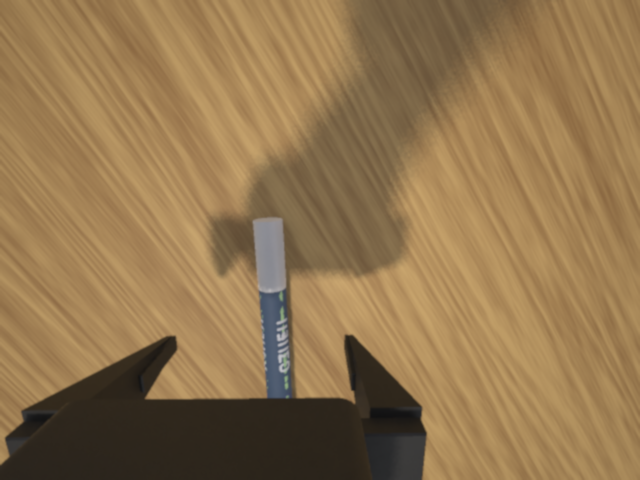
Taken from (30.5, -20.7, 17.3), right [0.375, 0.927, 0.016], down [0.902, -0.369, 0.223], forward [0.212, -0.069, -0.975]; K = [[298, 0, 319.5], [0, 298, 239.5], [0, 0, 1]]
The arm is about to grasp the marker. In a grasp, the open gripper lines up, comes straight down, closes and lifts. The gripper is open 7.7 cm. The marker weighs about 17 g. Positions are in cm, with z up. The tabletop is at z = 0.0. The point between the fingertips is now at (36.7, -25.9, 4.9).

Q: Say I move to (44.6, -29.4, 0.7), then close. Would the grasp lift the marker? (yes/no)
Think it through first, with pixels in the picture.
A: Open fingertips: (215, 425) and (331, 423)
Their height above the table: 0.7 cm
Way in: clear.
The fingers overlap it by 0.9 cm from their tips.
Width at the pads: 1.5 cm
Once gripped, the pads press on it head-on.
Weight: about 17 g
Center of mass: (275, 332), 6.8 cm horizontally from the middle of where it's gripped
The pads can hold that.
Answer: yes
